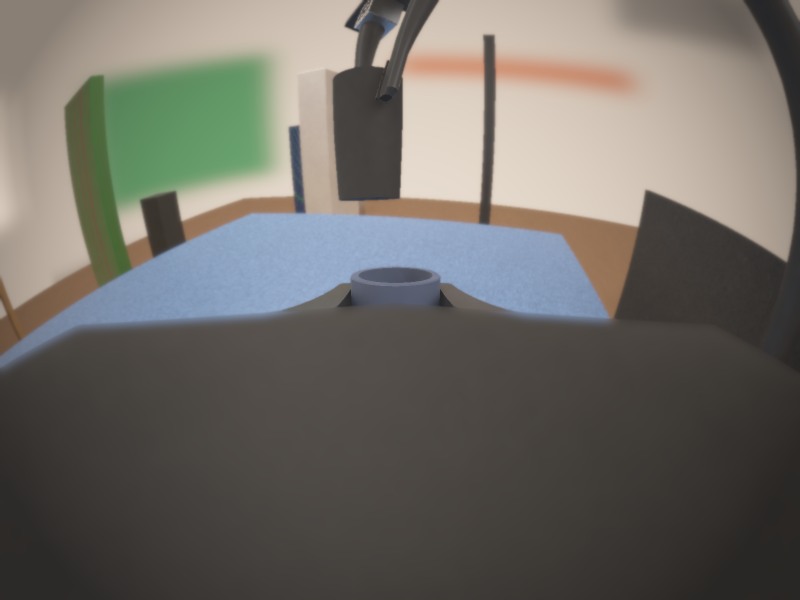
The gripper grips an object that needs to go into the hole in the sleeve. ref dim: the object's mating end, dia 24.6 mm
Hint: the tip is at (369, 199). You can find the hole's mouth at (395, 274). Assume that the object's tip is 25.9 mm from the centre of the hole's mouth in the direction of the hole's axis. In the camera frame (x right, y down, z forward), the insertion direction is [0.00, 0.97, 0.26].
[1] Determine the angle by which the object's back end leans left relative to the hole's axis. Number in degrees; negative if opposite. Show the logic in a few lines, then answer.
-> Tip at (369, 199)
30 mm back along its center line: (368, 119)
If it were straight, that would be at (369, 118)
The difference has a component of 1.7 px left
At about 2.78 px/mm, that's 1.7 / 2.78 = 0.6 mm
Its back end leans asin(0.6 / 30) = 1° that way, so its tip points right
Answer: 1

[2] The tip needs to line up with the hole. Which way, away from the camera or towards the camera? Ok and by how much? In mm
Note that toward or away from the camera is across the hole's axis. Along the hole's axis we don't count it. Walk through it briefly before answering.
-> Tip at (369, 199), hole at (395, 274)
Gap along the axis ≈ 25.9 mm
Pushed straight in, it lands at (370, 270)
Its miss has a component of 4.5 px away from the camera
Scale that way ≈ 0.55 px/mm
Offset = 4.5 / 0.55 = 8.2 mm
Answer: 8.2 mm towards

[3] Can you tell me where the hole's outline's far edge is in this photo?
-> (394, 267)

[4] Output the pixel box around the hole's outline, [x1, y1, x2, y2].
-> [358, 267, 432, 282]

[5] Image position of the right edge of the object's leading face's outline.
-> (400, 198)

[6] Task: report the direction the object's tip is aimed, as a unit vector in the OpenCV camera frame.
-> [0.02, 0.97, 0.25]
